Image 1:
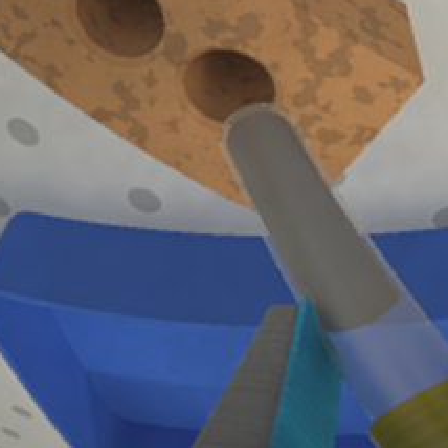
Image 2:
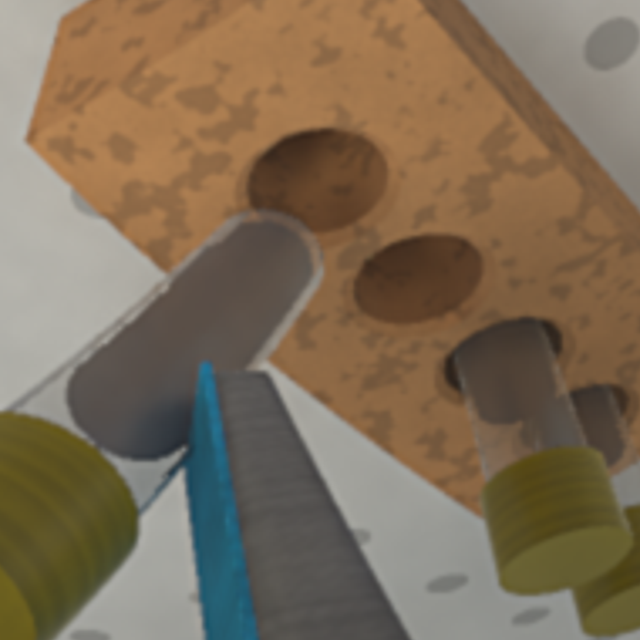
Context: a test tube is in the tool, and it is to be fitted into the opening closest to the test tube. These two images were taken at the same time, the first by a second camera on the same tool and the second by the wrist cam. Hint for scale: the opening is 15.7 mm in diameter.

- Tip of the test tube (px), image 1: (255, 128)
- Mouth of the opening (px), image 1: (228, 92)
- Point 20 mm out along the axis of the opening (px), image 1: (209, 167)
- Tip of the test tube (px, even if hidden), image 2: (267, 258)
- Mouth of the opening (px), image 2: (318, 190)
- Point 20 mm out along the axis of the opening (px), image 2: (335, 309)
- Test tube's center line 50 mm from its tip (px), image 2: (14, 516)
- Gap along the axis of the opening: 11.9 mm
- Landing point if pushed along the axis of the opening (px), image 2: (263, 190)
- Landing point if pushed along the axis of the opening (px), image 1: (262, 87)

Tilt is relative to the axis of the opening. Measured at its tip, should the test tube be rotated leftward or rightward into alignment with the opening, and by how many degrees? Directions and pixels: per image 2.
Leftward, 17°

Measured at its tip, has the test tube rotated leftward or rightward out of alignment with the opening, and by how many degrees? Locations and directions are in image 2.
Rightward, 17°

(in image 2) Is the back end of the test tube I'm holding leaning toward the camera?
Yes.

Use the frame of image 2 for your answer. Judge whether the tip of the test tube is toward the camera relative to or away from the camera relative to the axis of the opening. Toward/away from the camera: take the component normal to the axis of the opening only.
Toward

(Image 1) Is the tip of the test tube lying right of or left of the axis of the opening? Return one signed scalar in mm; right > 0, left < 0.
5.3

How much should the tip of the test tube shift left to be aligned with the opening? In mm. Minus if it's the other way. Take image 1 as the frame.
5.3

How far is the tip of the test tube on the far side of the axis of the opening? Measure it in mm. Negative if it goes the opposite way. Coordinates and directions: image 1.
-2.9
